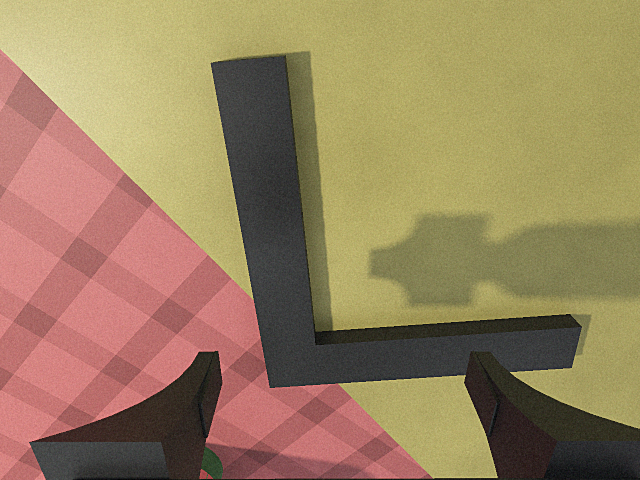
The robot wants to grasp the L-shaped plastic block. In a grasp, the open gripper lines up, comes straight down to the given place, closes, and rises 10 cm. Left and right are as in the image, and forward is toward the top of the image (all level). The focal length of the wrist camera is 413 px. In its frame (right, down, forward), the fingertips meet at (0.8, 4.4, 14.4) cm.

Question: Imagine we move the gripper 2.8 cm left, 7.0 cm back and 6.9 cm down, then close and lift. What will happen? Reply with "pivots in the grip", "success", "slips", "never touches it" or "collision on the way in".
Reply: collision on the way in

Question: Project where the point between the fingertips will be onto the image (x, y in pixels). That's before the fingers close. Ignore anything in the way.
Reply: (285, 373)
